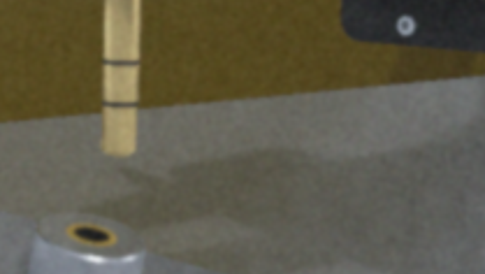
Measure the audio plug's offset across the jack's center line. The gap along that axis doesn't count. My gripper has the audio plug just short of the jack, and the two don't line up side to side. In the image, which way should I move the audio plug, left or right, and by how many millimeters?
Left, 1.9 mm

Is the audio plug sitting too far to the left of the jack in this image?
No

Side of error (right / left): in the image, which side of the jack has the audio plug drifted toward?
Right

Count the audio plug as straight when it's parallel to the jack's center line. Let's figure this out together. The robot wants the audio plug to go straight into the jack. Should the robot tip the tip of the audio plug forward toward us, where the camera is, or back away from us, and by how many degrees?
Back away from us, 8 degrees.

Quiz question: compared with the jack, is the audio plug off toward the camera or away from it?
Away from it

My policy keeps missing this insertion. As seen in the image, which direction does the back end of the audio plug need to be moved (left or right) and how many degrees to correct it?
Right, 9 degrees

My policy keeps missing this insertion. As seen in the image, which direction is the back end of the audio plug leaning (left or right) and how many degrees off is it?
Left, 9 degrees
